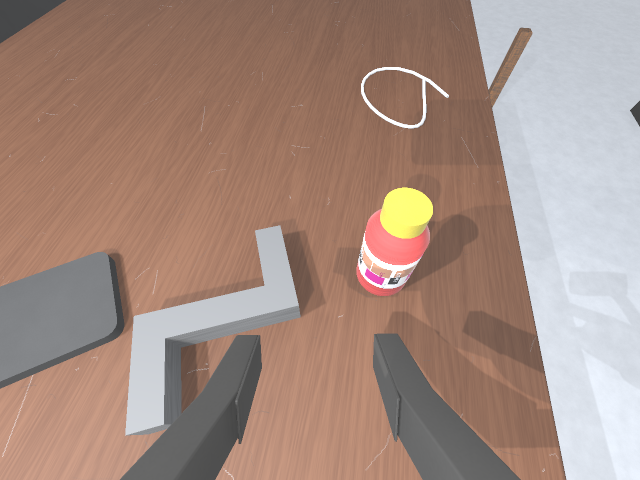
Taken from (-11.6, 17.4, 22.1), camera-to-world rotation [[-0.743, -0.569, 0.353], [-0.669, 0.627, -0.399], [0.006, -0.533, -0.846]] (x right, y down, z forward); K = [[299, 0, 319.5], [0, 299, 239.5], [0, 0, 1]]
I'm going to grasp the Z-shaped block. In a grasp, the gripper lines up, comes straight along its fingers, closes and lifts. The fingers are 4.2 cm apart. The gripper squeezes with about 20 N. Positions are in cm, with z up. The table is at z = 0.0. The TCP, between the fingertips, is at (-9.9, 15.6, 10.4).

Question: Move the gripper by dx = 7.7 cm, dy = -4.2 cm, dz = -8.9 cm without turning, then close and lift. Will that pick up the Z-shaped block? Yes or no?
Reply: Yes

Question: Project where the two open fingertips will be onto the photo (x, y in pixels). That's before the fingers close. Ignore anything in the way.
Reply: (253, 264) and (307, 263)
